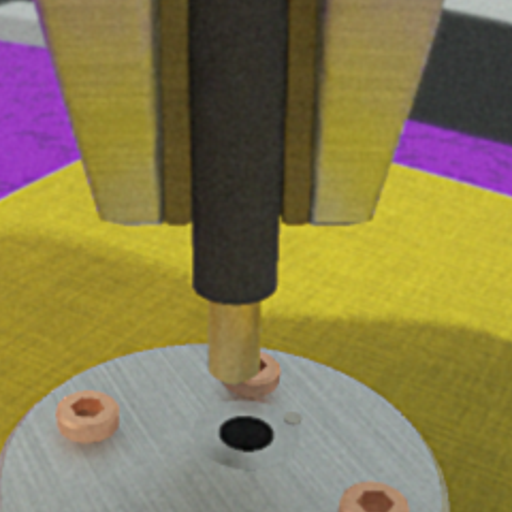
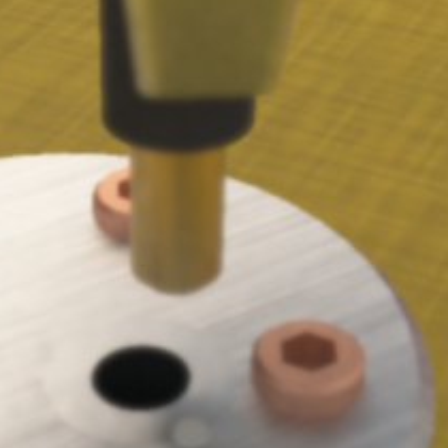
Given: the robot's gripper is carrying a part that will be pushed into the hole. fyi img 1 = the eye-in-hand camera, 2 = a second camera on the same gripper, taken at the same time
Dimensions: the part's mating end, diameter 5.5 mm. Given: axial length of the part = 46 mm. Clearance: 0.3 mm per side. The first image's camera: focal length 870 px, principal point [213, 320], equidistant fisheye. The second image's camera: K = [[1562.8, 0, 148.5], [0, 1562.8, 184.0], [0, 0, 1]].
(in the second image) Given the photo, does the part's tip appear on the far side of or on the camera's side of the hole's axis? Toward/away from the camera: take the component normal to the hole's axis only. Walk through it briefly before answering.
The second image: bottom at [176, 276], hole at [141, 378]
The first image: bottom at [233, 374], hole at [246, 433]
Let g be the gap along the axis, d the offset away from the second image's camera, and s the offset to the right in the second image
s ≈ 2.3 mm
In the second image it looks 5.9 mm out along the axis: 0.75 g + 0.66 d - 0.01 s = 5.9
In the first image it looks -1.9 mm across the axis (right is positive): -1.0 d - 0.04 s = -1.9
Solving: g = 6.3 mm, d = 1.8 mm
So: Far side
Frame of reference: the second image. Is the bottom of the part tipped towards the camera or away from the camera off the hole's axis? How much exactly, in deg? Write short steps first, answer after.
If it were straight, the part would be seen about 52° from end-on
It's seen about 55° from end-on
Its back end leans 55 - 52 = 3° away from the camera, so its bottom points towards the camera
So: 3° towards
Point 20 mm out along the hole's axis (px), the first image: [260, 273]
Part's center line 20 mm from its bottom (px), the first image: [236, 201]
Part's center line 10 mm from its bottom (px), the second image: [178, 130]
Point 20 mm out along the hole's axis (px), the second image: [132, 95]
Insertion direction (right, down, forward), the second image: [0.02, 0.83, 0.56]
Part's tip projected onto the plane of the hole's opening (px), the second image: [177, 357]
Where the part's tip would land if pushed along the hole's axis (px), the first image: [230, 419]
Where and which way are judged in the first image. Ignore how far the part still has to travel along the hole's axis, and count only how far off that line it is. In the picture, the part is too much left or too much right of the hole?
Too much left
